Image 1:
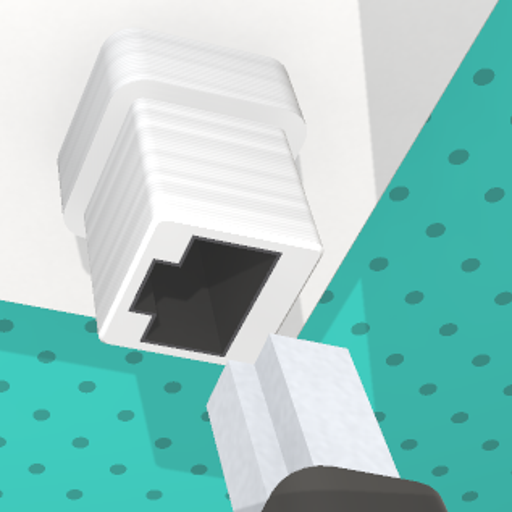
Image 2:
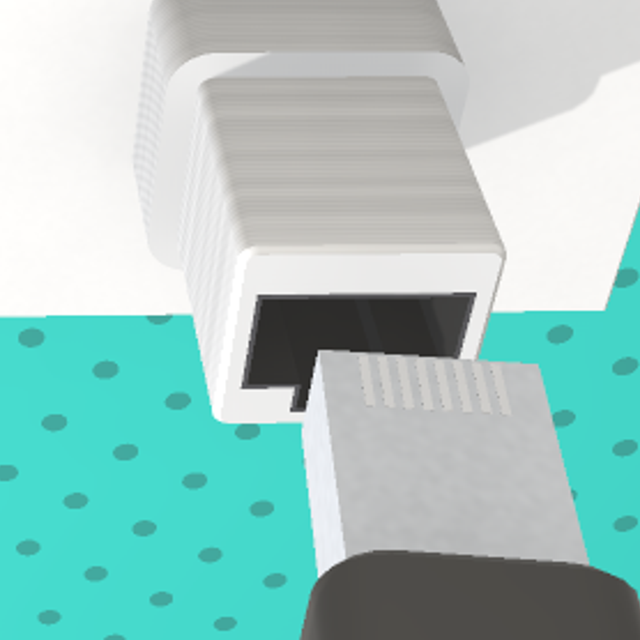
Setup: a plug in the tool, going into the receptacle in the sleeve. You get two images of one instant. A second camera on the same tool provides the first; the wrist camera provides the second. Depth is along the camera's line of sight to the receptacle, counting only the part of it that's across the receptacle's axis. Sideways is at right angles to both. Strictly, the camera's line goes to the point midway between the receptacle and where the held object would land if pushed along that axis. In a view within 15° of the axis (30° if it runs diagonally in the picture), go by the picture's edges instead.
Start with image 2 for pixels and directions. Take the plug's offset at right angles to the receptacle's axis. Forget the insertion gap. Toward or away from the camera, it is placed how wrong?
Too much toward the camera
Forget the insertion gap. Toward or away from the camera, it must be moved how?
Away from the camera
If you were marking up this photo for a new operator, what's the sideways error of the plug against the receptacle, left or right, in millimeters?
Right, 2.3 mm
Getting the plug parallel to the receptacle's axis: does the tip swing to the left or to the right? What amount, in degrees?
6° left
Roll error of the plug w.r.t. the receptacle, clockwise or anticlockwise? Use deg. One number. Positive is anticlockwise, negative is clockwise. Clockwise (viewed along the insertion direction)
0
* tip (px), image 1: (280, 392)
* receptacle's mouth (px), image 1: (209, 298)
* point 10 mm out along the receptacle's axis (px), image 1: (229, 390)
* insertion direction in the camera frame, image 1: [-0.02, -0.59, 0.81]
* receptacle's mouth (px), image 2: (356, 341)
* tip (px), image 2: (416, 395)
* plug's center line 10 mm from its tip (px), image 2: (444, 546)
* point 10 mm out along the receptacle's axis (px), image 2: (396, 473)
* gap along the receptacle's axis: 8.7 mm
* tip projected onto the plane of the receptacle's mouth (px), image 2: (379, 282)
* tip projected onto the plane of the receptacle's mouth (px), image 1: (259, 313)
